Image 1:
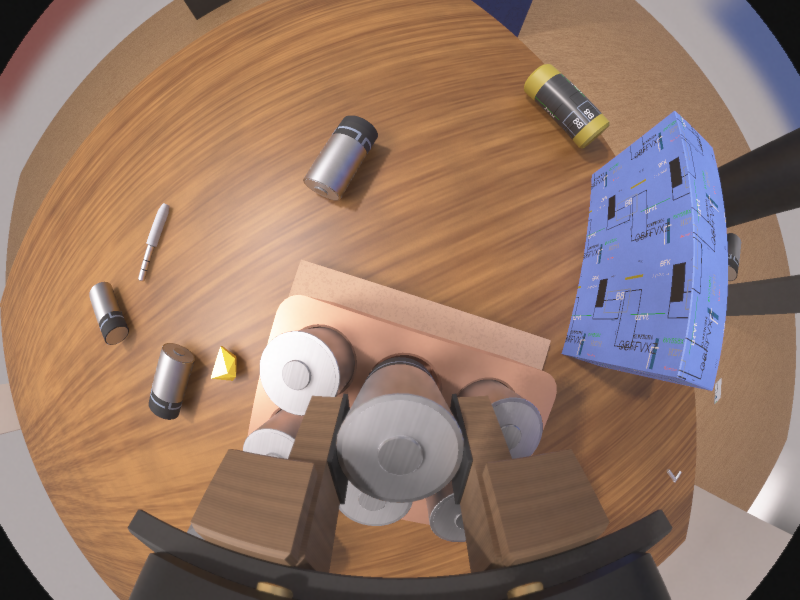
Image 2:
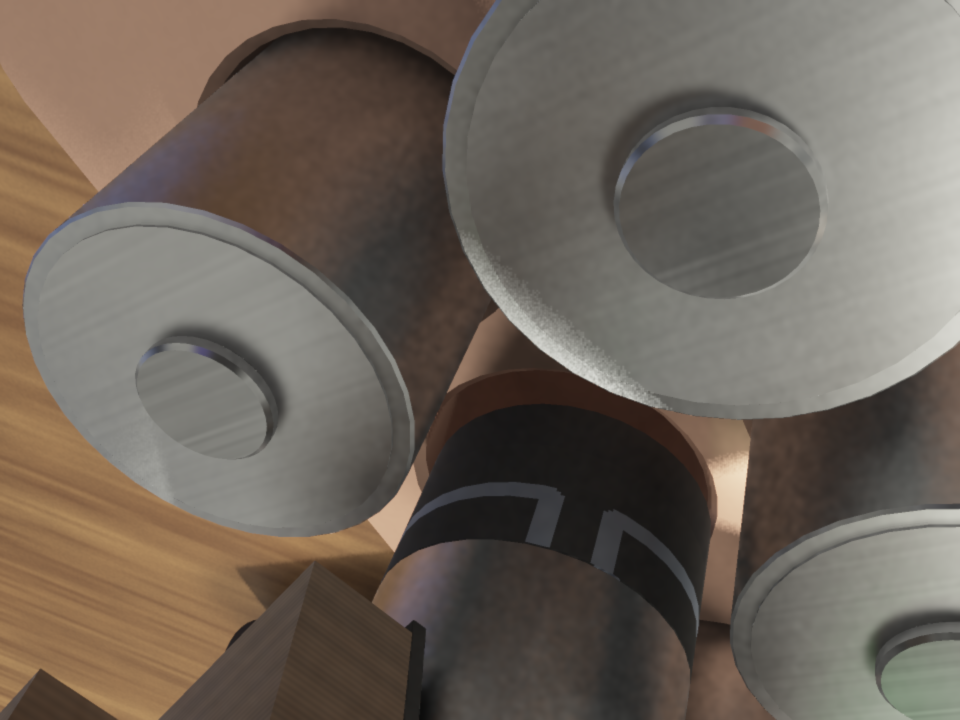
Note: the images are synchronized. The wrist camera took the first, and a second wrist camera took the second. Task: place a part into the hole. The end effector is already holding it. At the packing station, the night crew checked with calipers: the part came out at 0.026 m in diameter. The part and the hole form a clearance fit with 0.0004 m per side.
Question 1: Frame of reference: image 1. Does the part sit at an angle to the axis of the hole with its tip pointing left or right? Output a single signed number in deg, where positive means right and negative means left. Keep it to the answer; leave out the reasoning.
0

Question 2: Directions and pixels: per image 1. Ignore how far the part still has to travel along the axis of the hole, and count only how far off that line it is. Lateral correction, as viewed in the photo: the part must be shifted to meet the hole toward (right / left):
Right

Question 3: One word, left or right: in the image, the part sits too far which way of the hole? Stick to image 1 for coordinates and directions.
left

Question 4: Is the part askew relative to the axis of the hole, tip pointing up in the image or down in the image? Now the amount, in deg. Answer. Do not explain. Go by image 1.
0°
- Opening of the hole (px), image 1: (403, 390)
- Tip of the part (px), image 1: (400, 391)
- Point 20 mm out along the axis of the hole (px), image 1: (404, 407)
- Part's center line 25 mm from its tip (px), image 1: (400, 414)
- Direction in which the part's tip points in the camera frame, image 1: [0.00, 0.06, 1.00]
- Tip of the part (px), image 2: (568, 509)
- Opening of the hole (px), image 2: (559, 490)
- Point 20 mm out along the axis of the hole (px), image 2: (505, 669)
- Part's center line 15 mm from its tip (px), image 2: (529, 641)
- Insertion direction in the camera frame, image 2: [0.27, -0.60, 0.75]
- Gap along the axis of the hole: 1 mm
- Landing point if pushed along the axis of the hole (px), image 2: (571, 499)
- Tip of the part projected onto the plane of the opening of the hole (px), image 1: (400, 390)

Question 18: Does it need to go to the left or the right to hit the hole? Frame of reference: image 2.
left
